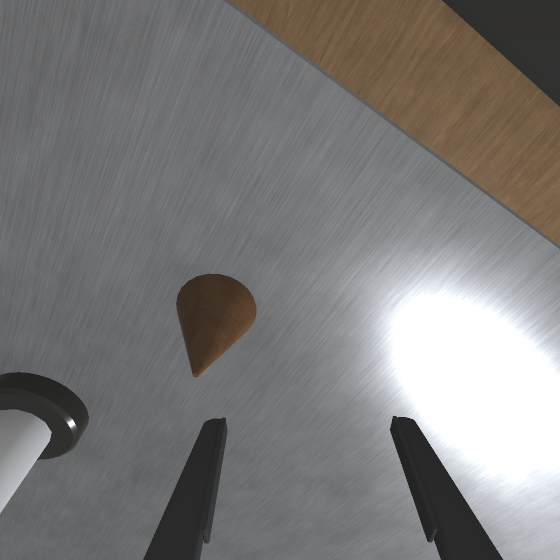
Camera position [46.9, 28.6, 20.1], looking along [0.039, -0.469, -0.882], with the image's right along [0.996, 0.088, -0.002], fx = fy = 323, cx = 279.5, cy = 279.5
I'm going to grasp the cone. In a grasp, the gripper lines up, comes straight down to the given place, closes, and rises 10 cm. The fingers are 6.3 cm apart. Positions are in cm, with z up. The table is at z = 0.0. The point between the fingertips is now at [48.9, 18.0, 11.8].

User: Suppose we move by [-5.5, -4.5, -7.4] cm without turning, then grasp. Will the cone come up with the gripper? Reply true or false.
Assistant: false

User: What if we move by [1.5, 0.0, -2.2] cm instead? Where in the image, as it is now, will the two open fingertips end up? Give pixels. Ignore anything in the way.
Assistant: [267, 382] and [408, 381]

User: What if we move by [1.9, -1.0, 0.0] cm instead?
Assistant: [273, 444] and [430, 442]
